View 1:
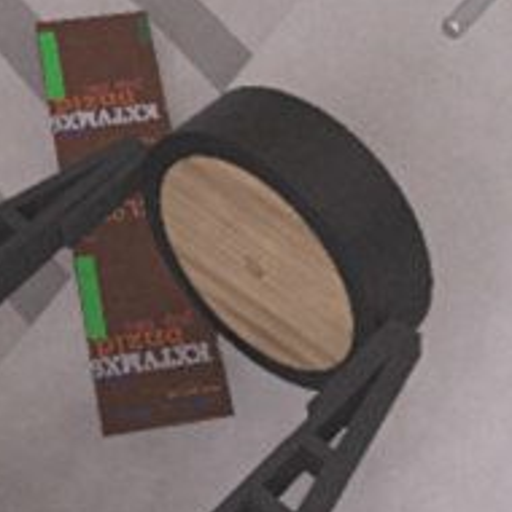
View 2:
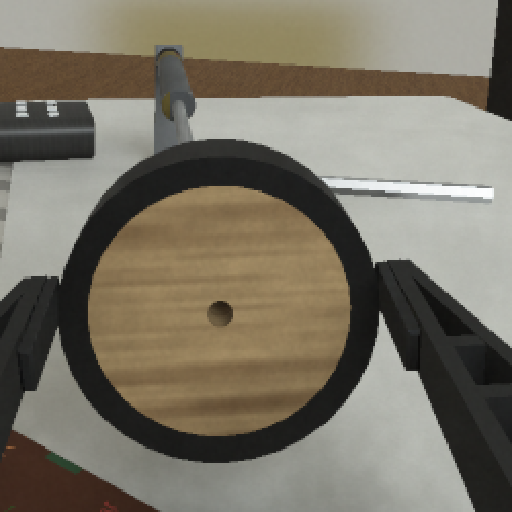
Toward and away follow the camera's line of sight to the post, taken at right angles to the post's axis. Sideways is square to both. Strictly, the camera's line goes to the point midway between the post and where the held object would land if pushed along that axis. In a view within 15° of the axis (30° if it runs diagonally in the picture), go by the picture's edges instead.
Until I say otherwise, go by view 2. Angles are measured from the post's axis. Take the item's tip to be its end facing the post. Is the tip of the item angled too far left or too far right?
Too far right
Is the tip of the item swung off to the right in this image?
Yes.
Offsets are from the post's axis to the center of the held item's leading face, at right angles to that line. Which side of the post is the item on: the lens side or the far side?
the far side
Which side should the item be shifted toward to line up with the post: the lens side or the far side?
the lens side
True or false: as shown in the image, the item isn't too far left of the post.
True
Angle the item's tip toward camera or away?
toward
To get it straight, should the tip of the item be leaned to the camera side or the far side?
Lean it 5° to the camera side.
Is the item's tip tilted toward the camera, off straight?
No.
